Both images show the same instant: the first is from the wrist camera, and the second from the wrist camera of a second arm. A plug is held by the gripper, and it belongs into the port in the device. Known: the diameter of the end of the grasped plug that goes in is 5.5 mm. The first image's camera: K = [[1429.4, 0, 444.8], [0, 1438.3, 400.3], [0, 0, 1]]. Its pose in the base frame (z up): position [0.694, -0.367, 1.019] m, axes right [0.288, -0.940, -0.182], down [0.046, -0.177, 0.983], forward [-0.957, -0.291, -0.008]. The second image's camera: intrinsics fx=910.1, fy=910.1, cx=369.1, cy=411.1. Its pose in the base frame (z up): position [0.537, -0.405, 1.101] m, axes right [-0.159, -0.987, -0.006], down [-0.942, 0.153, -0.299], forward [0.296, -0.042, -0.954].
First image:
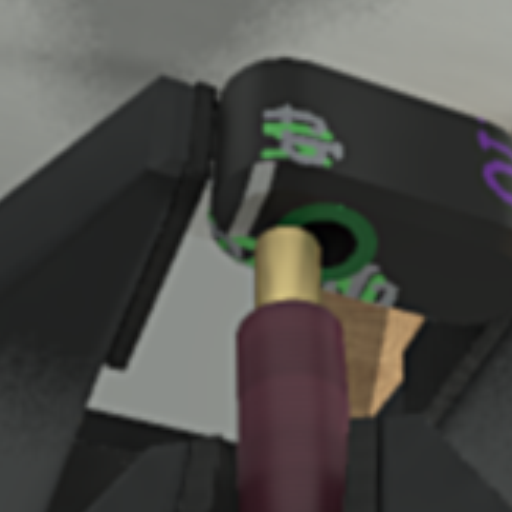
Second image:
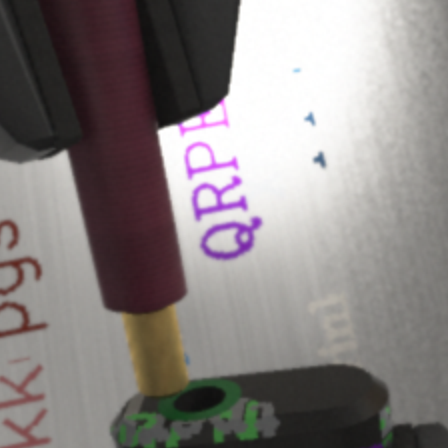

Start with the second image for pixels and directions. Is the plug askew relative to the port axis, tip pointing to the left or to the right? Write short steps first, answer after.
Tip at (164, 390)
30 mm back along its center line: (105, 105)
If it were straight, that would be at (91, 108)
The difference has a component of 14.2 px to the right
At about 11.06 px/mm, that's 14.2 / 11.06 = 1.3 mm
Its back end leans asin(1.3 / 30) = 2° that way, so its tip points to the left
So: Left

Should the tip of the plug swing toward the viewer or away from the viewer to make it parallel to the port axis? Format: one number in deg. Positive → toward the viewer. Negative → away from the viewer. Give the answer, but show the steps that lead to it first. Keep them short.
If it were straight, the plug would be seen about 63° from end-on
It's seen about 64° from end-on
Its back end leans 64 - 63 = 1° away from the viewer, so its tip points toward the viewer
So: -1

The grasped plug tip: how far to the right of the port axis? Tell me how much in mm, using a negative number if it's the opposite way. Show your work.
Tip at (164, 390), port at (199, 399)
Gap along the axis ≈ 1.5 mm
Pushed straight in, it lands at (168, 402)
Its miss has a component of 31.5 px to the left
Scale that way ≈ 9.29 px/mm
Offset = 31.5 / 9.29 = 3.4 mm
So: -3.4
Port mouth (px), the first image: (324, 243)
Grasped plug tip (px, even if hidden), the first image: (285, 244)
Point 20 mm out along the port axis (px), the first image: (325, 419)
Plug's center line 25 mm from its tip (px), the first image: (296, 474)
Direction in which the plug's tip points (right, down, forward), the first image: [-0.10, -0.75, 0.65]
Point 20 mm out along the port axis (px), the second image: (157, 224)
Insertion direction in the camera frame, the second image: [0.11, 0.86, 0.50]
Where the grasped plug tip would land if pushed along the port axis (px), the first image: (286, 232)

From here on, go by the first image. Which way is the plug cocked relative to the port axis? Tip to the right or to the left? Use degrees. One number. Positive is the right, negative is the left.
-2
